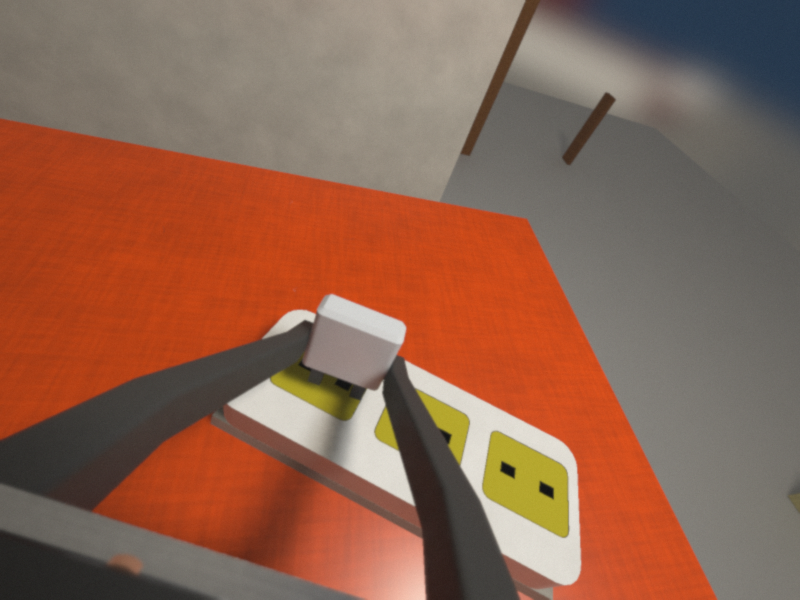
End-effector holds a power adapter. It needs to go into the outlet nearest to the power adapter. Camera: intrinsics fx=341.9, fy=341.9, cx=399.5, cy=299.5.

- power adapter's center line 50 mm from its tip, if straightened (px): (355, 328)

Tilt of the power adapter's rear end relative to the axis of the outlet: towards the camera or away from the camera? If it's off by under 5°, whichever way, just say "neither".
away

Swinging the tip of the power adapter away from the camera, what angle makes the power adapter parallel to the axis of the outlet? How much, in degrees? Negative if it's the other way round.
8
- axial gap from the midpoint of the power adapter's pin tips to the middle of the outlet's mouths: 4.5 mm

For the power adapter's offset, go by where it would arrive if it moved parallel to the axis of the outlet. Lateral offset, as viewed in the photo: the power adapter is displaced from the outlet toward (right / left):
Right

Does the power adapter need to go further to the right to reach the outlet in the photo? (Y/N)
N

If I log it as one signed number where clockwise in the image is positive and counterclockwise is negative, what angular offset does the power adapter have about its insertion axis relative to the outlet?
-9°

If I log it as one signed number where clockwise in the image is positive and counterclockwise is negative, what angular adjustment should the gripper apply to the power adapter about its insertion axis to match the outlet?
9°
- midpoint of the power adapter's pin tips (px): (335, 388)
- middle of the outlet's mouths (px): (325, 374)

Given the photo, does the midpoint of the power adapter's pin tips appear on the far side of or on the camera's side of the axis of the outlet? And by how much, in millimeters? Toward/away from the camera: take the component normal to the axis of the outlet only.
camera's side, 9.5 mm

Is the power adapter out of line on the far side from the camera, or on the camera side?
On the camera side, 9.5 mm.
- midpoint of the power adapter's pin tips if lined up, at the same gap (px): (326, 369)
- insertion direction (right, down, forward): [-0.30, 0.67, 0.68]

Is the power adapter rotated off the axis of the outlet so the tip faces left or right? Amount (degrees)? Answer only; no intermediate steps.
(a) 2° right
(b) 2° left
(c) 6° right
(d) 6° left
b

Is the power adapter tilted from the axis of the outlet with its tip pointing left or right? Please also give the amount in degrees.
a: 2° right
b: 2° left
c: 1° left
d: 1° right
b
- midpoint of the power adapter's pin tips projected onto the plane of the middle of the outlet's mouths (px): (333, 392)
